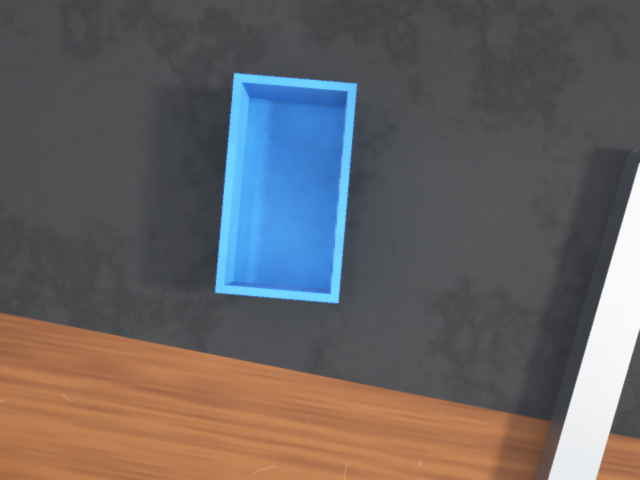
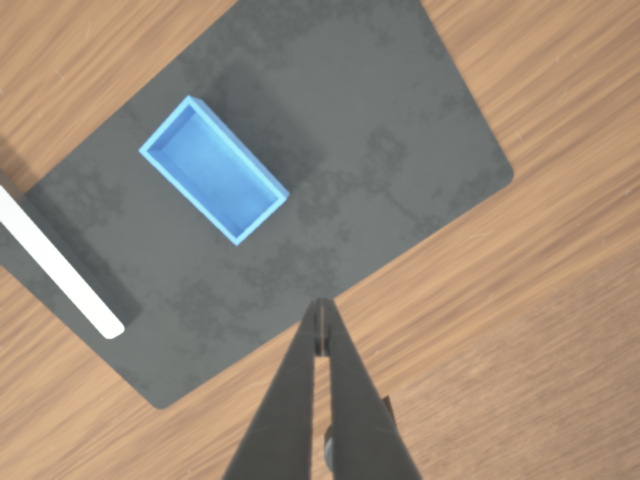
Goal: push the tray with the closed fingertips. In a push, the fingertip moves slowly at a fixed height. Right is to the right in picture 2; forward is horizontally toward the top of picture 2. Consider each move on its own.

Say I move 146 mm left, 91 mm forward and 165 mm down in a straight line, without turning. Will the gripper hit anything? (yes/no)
yes

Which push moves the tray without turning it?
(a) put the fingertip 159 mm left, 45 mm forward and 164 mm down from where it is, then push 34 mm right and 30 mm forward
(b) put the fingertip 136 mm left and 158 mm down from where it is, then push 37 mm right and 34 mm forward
(b)

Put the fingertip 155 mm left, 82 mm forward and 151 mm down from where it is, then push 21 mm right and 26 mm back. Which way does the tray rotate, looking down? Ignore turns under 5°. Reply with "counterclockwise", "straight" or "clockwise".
counterclockwise

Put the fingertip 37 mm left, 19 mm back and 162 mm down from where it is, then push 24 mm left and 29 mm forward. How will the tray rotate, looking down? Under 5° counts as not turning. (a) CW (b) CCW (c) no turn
c

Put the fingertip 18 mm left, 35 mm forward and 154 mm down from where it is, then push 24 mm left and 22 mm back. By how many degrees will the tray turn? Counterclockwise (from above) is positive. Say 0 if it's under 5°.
-15

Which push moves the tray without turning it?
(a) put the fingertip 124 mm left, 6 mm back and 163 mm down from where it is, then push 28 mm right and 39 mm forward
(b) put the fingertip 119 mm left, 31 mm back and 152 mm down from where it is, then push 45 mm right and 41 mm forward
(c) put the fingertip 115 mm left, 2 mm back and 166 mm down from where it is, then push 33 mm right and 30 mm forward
(a)

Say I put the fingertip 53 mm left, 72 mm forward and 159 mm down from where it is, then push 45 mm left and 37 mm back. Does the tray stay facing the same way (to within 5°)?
Yes
